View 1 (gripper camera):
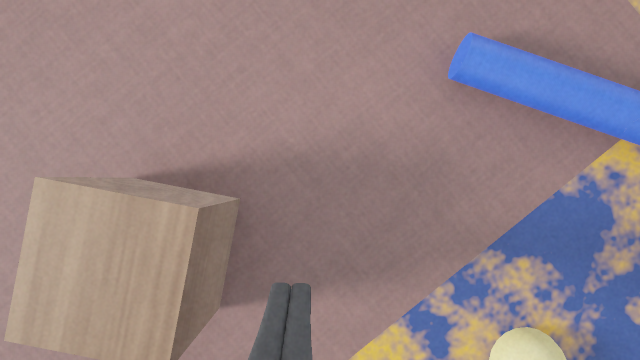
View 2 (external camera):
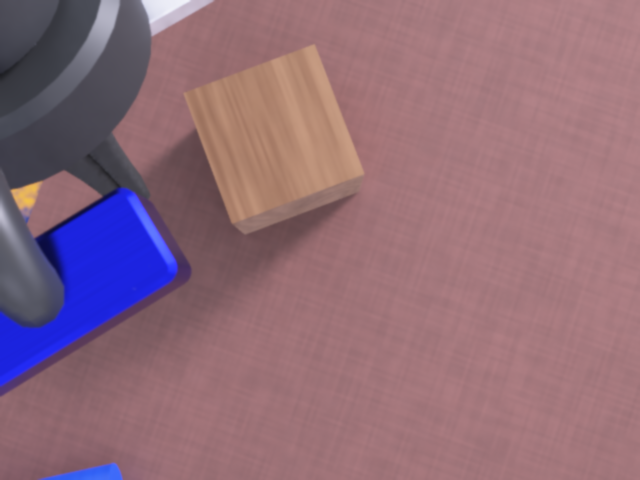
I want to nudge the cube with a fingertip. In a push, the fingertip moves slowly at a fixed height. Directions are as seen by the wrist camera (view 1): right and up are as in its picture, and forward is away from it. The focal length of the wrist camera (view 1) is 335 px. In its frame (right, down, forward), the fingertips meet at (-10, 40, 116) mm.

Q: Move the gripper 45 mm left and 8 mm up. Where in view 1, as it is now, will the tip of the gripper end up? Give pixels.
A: (162, 273)

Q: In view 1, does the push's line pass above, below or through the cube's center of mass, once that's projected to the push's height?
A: Through it

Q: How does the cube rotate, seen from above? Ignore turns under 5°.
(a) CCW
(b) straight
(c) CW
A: b

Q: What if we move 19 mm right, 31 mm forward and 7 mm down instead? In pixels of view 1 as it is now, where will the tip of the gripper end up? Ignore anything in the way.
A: (341, 287)

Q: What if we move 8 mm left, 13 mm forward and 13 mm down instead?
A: (273, 317)

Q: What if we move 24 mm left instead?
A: (223, 296)

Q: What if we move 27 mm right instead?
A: (368, 296)

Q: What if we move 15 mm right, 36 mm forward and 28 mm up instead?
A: (331, 207)
